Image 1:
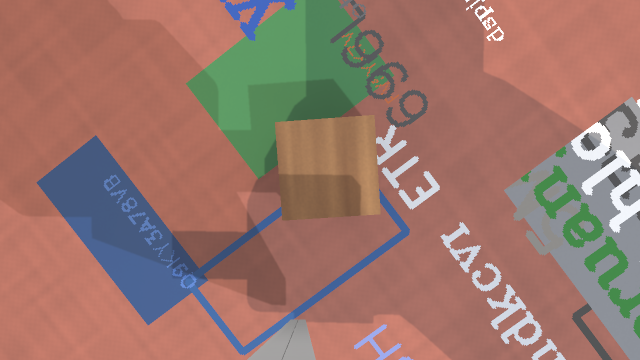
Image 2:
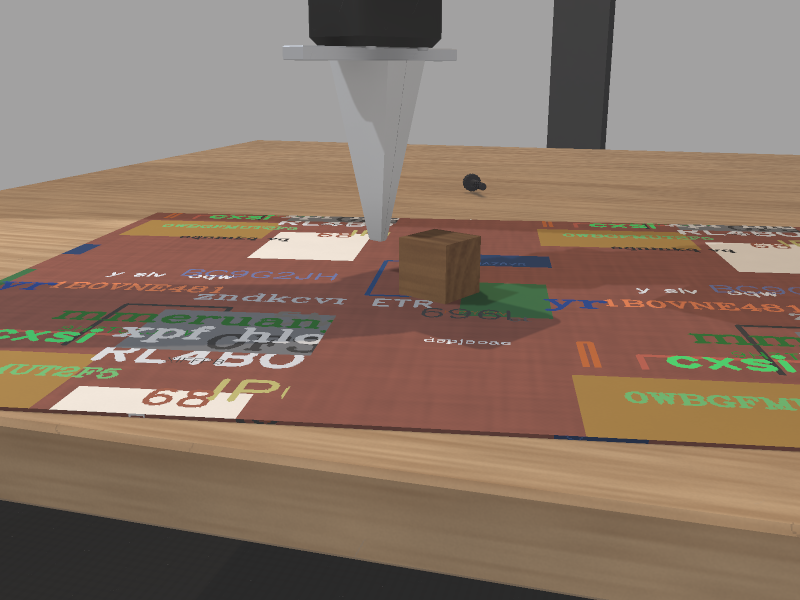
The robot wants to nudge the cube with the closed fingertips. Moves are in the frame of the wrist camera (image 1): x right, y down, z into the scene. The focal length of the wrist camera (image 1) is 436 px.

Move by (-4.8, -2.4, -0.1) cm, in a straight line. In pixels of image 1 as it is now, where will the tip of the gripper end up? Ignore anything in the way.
(134, 250)

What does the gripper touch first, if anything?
Nothing
